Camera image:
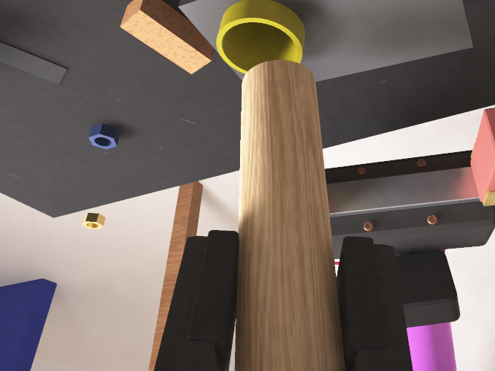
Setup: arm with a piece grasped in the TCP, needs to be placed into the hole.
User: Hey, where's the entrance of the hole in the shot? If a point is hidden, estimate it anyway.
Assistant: (259, 50)

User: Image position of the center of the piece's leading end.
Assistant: (278, 82)

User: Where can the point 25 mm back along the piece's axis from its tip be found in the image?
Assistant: (281, 141)

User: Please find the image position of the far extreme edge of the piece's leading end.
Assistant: (274, 102)

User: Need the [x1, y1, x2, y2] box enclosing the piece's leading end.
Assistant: [246, 59, 310, 102]

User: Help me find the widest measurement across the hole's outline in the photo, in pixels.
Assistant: 76

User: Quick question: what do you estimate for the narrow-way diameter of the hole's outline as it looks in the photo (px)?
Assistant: 51

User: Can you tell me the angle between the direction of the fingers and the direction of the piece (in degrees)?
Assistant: 13

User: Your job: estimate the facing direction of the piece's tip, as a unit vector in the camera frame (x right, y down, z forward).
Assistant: [-0.05, -0.79, 0.61]

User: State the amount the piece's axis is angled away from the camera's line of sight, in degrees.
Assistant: 48

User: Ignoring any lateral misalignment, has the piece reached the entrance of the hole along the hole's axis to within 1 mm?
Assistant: No

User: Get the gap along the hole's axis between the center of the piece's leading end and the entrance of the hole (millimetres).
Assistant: 12.7

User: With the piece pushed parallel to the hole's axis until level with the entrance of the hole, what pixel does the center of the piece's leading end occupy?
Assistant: (283, 55)

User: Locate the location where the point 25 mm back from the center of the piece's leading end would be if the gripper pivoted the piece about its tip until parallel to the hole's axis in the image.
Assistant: (268, 143)

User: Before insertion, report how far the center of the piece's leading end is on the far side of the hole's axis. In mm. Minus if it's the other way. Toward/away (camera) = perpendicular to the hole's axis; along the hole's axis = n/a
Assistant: 0.2

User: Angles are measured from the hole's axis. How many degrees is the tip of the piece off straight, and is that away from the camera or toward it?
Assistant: 4°, away from the camera

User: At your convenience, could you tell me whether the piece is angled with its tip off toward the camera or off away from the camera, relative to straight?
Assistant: Away

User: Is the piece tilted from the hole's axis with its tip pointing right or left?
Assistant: Left

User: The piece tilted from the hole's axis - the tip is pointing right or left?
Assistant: Left
